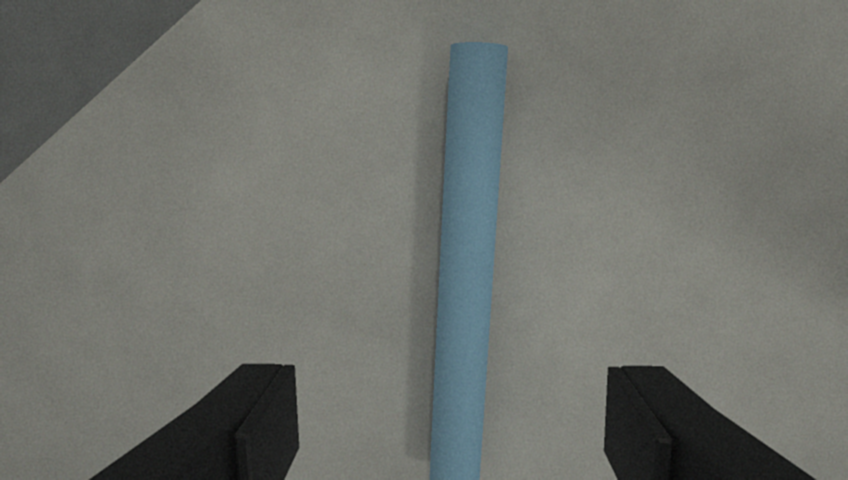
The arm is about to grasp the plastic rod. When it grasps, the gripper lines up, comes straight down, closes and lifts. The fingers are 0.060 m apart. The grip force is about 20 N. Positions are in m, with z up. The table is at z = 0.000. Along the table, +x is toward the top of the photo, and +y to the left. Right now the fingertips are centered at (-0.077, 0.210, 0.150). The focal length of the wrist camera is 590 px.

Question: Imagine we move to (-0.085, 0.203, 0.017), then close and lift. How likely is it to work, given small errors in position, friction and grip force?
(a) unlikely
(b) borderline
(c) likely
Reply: b

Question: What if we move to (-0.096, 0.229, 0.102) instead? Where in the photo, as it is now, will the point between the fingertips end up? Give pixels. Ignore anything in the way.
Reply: (380, 390)

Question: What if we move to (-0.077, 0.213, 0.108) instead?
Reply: (436, 334)

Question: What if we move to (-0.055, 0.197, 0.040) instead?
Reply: (483, 215)
